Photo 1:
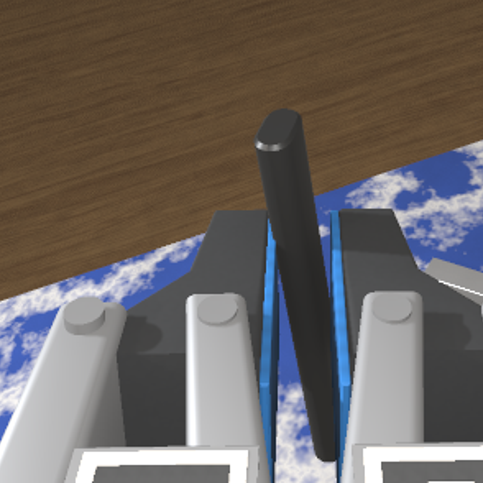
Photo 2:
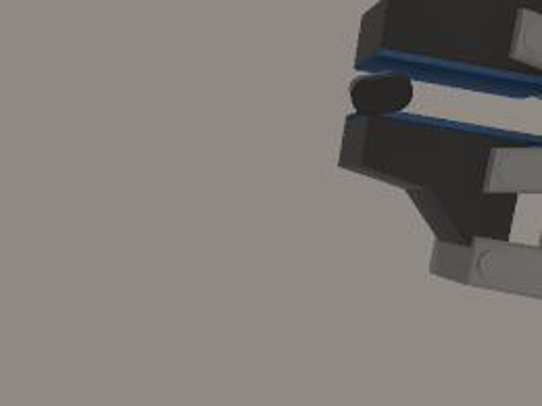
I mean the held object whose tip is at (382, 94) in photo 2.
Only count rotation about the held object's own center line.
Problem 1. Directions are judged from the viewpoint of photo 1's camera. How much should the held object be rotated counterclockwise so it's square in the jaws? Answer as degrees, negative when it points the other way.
+18

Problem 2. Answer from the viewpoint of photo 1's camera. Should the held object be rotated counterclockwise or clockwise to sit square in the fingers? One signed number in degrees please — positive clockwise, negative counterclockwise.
-18

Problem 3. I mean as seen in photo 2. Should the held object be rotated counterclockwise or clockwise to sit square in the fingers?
clockwise

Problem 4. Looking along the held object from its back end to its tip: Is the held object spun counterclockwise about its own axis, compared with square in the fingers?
no
